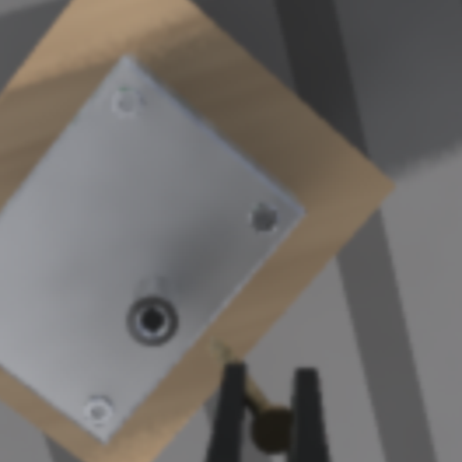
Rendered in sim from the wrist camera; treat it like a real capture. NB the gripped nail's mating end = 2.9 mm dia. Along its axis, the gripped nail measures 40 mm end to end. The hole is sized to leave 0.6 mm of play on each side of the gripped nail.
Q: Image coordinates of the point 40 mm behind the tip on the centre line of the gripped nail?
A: (275, 430)
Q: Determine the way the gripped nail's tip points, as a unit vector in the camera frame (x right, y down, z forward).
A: [-0.22, -0.30, 0.93]
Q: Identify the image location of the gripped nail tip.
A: (211, 338)
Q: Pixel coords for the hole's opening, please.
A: (152, 321)
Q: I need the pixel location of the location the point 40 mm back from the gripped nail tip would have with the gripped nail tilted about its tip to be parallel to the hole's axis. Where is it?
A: (216, 431)
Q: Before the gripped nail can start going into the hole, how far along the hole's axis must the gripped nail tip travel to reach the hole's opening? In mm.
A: 5 mm
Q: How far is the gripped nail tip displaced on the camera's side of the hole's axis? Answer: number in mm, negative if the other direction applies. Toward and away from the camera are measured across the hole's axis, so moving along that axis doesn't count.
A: -1
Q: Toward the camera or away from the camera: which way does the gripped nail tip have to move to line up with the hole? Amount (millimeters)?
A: Toward, 1 mm
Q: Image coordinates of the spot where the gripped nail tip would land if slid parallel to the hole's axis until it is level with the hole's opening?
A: (211, 329)
